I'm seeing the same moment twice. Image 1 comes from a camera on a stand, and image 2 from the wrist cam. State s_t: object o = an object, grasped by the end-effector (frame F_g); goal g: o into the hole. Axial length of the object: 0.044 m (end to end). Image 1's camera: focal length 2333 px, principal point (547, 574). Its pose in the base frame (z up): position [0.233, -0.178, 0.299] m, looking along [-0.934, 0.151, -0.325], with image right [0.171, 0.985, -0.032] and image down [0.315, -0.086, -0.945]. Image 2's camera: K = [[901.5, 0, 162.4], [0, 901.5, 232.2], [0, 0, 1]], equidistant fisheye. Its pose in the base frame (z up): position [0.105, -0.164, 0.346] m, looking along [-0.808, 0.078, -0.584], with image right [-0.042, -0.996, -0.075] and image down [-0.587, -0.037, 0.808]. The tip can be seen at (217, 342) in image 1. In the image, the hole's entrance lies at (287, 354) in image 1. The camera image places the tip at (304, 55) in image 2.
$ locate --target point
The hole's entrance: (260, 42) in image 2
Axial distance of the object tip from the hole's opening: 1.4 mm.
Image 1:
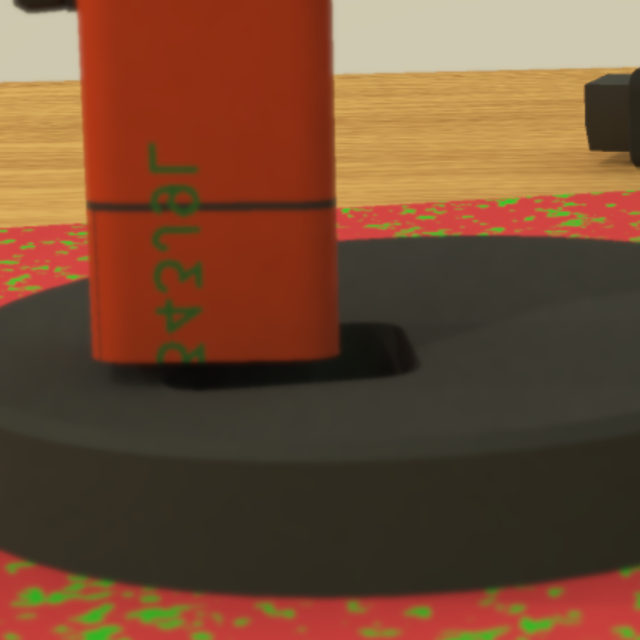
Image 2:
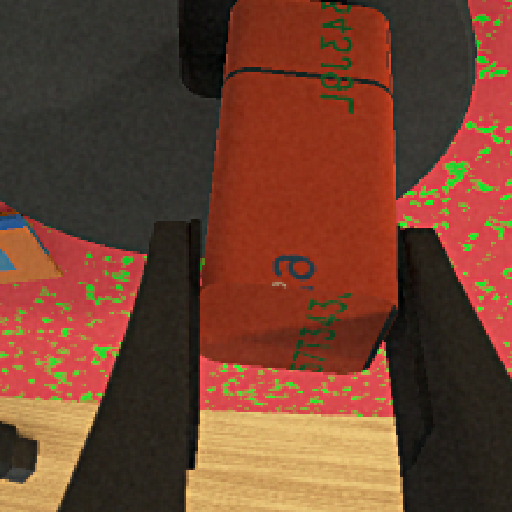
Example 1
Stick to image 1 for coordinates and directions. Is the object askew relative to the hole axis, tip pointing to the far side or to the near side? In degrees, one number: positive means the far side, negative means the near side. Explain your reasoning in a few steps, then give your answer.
Tip at (217, 342)
30 mm back along its center line: (207, 16)
If it were straight, that would be at (191, 18)
The difference has a component of 2.4 px to the far side
At about 1.04 px/mm, that's 2.4 / 1.04 = 2.3 mm
Its tail end leans asin(2.3 / 30) = 4° that way, so its tip points to the near side
Answer: -4
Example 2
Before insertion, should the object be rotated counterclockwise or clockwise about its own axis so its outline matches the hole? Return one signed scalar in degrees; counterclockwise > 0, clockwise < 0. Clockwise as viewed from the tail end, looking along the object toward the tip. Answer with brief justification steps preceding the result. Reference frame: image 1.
Across its tip, its midline runs from (97, 344) to (335, 340)
Matched to the hole, that would run from (97, 345) to (335, 340)
So it's rolled about 2° clockwise
Answer: 2
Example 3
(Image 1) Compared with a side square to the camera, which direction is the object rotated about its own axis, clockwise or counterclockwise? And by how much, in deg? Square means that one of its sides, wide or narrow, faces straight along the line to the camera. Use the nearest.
Clockwise, 1 degree
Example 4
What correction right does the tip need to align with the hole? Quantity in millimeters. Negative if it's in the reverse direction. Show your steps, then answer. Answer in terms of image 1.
Tip at (217, 342), hole at (287, 354)
Gap along the axis ≈ 1.4 mm
Pushed straight in, it lands at (218, 357)
Its miss has a component of 68.4 px left
Scale that way ≈ 10.64 px/mm
Offset = 68.4 / 10.64 = 6.4 mm
Answer: 6.4
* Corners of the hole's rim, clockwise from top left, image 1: (158, 335), (398, 319), (427, 375), (162, 394)
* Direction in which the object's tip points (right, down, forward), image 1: [0.00, 0.97, 0.25]
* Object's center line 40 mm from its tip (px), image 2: (293, 301)
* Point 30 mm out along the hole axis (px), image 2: (259, 205)
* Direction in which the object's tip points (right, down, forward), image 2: [0.12, -0.85, 0.52]
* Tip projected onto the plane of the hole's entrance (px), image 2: (303, 49)
